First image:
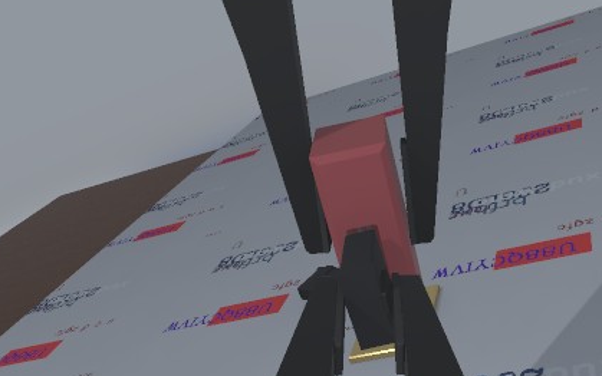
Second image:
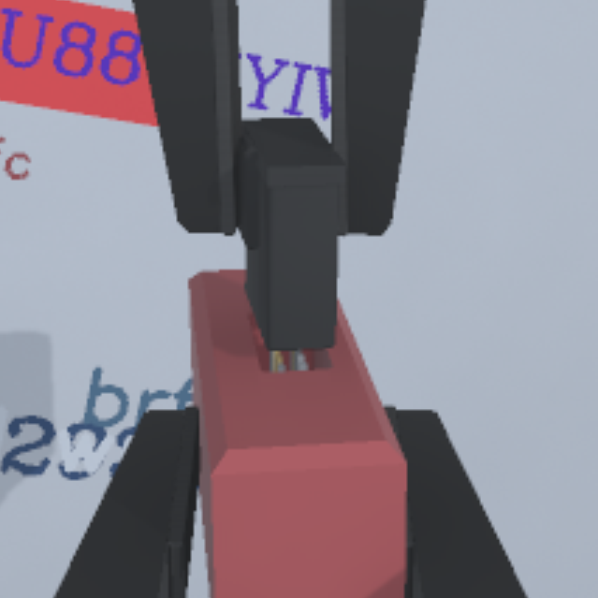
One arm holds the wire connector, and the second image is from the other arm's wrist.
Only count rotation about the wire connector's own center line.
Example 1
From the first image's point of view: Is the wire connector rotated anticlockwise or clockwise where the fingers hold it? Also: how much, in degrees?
16 degrees anticlockwise

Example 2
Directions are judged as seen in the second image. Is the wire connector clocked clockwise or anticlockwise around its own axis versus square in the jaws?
anticlockwise

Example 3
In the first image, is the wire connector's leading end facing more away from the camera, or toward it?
away
